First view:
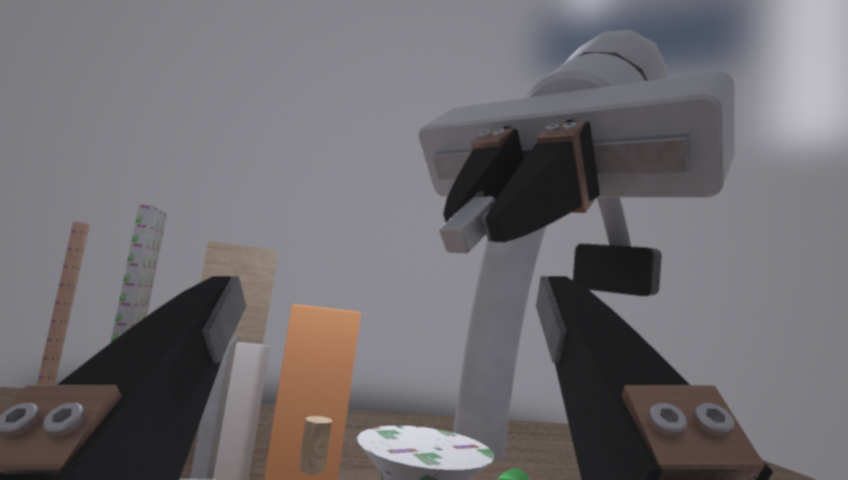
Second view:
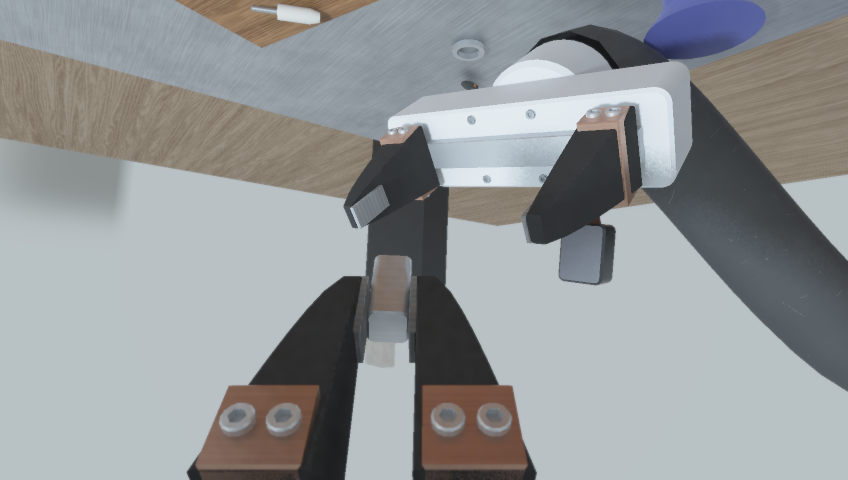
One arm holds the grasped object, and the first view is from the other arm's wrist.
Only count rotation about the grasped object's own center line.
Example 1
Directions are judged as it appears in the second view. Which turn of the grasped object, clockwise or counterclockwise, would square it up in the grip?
Counterclockwise
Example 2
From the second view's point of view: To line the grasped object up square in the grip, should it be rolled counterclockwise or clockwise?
Counterclockwise
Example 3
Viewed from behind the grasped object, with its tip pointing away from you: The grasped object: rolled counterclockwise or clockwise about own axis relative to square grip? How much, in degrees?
3.0° clockwise
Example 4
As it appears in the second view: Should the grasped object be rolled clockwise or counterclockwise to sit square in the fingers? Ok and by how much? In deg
3.0° counterclockwise
